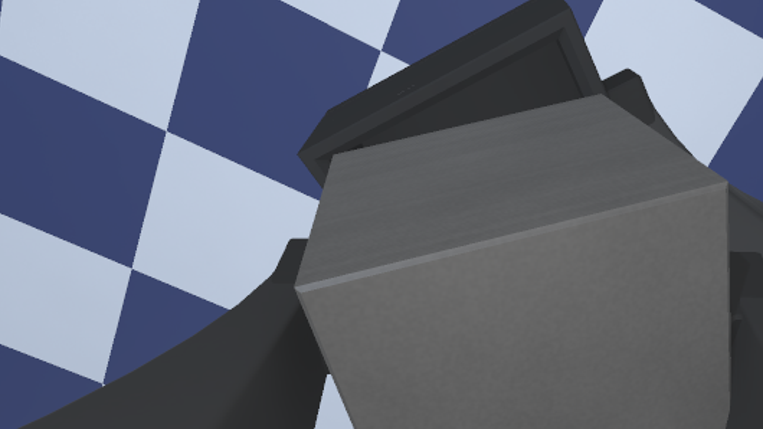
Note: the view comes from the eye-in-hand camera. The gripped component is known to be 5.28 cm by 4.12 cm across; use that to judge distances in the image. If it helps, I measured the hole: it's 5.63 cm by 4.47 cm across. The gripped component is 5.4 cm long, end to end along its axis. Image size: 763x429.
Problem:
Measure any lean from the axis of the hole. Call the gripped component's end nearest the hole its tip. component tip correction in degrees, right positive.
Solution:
6.7
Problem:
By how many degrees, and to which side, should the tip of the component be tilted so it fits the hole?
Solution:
6.7° to the right
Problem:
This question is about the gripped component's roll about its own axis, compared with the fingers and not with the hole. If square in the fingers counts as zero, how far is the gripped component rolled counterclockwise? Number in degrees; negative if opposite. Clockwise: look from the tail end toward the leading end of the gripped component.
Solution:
+11.8
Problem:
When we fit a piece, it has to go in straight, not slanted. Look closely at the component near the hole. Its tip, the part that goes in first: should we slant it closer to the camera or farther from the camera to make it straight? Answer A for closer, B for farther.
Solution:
A
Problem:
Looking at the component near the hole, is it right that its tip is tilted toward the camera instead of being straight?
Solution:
No
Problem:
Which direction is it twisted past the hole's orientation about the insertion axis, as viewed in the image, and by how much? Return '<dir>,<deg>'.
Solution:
clockwise,16.5
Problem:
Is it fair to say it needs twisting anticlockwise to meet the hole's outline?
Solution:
Yes
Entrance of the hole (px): [489, 190]
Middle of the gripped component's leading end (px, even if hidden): [491, 218]
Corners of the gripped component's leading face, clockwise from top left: [337, 156], [597, 96], [618, 271], [396, 327]
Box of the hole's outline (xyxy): [327, 40, 637, 310]
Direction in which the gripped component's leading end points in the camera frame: [-0.19, -0.46, 0.87]
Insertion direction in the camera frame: [-0.08, -0.51, 0.85]
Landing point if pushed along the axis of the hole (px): [489, 191]
